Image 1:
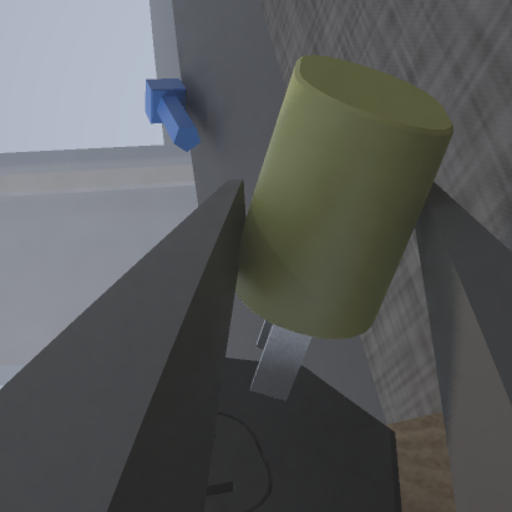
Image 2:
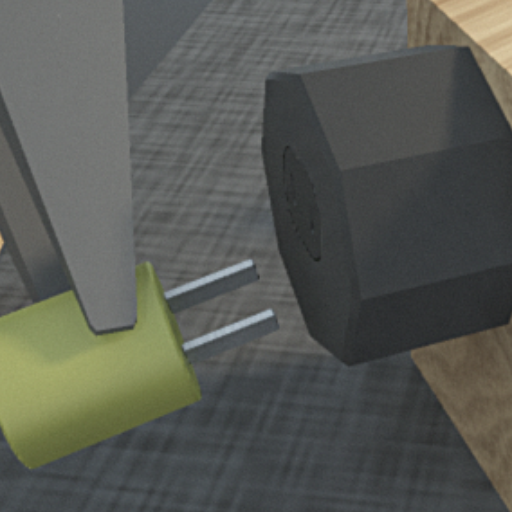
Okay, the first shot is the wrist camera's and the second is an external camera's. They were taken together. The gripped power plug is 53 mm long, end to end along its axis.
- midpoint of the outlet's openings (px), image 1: (204, 462)
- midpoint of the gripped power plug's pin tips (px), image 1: (270, 371)
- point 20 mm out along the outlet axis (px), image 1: (204, 374)
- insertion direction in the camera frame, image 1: [-0.10, 0.92, 0.37]
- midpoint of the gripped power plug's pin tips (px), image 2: (266, 293)
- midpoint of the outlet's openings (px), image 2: (301, 203)
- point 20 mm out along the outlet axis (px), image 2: (205, 223)
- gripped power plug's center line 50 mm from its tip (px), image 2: (20, 391)
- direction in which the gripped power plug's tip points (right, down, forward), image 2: [0.91, -0.36, 0.23]
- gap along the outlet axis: 10.9 mm
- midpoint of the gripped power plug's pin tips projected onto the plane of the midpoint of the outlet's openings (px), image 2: (318, 281)
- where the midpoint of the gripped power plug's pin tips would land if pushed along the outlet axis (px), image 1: (267, 416)
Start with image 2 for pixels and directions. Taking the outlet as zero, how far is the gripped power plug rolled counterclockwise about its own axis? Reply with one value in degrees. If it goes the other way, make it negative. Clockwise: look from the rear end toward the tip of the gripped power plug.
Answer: -21.7
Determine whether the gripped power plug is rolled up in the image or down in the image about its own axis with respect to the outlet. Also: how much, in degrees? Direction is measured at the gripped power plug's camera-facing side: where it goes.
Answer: down, 21.7°
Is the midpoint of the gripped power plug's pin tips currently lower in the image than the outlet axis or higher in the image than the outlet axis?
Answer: lower
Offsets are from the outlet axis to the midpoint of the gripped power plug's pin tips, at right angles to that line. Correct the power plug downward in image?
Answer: No
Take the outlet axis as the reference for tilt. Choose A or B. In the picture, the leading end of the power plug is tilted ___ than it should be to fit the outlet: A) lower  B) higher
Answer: B
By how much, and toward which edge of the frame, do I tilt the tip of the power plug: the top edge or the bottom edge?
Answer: 8.9° toward the bottom edge
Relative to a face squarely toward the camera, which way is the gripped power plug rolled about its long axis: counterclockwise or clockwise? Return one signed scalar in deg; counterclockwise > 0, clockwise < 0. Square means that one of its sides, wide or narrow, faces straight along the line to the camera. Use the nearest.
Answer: 31.4
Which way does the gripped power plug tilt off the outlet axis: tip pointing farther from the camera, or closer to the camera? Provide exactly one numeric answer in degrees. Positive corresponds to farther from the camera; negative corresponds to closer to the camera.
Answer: -9.4
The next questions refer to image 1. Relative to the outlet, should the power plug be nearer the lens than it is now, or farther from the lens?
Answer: Nearer
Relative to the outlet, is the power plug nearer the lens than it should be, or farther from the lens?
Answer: Farther
